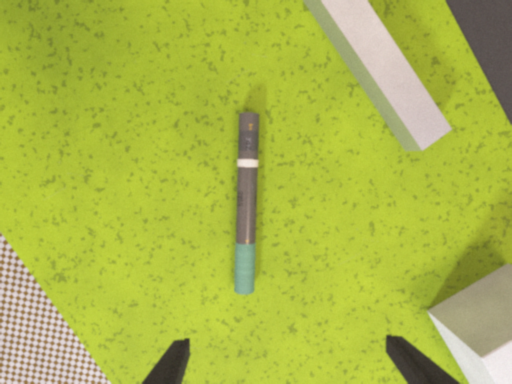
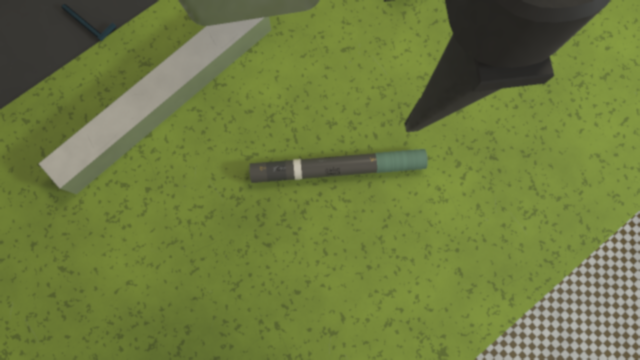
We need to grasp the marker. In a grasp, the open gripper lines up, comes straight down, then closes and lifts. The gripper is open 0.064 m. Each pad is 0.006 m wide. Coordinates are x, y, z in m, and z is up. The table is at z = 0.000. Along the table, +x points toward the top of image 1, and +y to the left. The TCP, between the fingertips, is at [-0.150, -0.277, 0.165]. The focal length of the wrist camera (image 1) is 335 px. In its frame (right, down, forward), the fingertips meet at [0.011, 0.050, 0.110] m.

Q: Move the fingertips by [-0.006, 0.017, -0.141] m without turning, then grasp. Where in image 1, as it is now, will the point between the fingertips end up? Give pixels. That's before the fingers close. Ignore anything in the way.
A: [244, 247]

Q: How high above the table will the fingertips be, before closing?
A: 0.024 m

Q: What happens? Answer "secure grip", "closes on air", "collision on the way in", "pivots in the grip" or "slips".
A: closes on air

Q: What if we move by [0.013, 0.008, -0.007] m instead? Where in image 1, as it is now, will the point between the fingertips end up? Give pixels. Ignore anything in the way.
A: [262, 297]

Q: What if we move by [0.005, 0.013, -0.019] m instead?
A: [249, 306]
